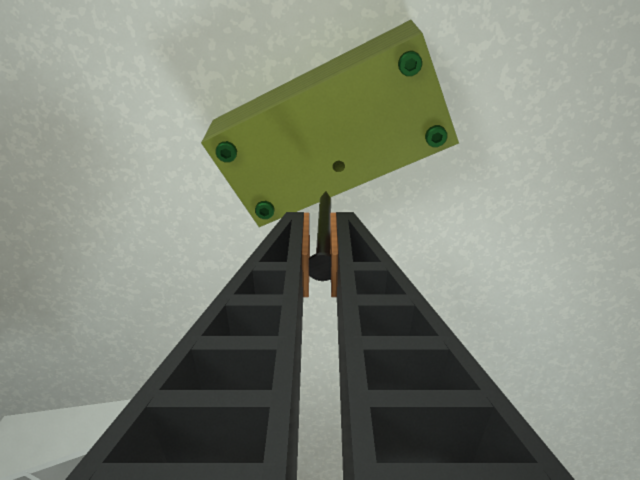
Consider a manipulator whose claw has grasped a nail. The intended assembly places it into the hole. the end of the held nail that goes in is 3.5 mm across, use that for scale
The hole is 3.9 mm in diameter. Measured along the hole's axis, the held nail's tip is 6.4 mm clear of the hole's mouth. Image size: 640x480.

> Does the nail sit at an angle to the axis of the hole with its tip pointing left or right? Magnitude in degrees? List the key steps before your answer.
Tip at (325, 191)
30 mm back along its center line: (323, 248)
If it were straight, that would be at (327, 252)
The difference has a component of 3.7 px left
At about 4.07 px/mm, that's 3.7 / 4.07 = 0.9 mm
Its rear end leans asin(0.9 / 30) = 2° that way, so its tip points right
Answer: Right, 2 degrees
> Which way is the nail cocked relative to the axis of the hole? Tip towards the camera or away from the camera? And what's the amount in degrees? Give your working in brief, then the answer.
If it were straight, the nail would be seen about 30° from end-on
It's seen about 28° from end-on
Its rear end leans 30 - 28 = 2° towards the camera, so its tip points away from the camera
Answer: Away, 2 degrees
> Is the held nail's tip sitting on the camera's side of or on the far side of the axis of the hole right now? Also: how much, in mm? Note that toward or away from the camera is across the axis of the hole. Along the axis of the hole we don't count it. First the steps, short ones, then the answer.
Tip at (325, 191), hole at (338, 166)
Gap along the axis ≈ 6.4 mm
Pushed straight in, it lands at (325, 181)
Its miss has a component of 14.4 px away from the camera
Scale that way ≈ 2.91 px/mm
Offset = 14.4 / 2.91 = 4.9 mm
Answer: Far side, 4.9 mm
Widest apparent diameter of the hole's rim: 13 px
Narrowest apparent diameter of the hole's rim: 11 px
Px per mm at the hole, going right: 3.3
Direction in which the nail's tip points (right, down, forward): [0.03, -0.55, 0.83]
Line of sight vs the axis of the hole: 27 degrees
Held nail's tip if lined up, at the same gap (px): (339, 176)
